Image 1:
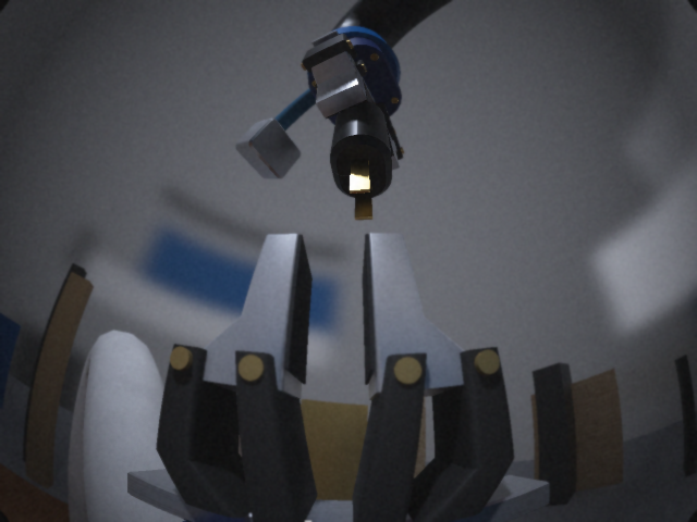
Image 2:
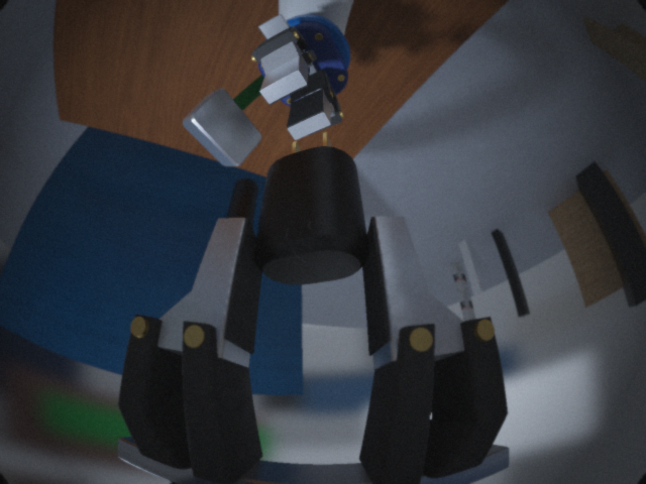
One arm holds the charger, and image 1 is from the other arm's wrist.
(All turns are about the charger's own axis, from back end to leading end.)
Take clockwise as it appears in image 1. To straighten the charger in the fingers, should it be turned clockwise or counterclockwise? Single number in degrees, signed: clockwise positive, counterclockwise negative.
-19
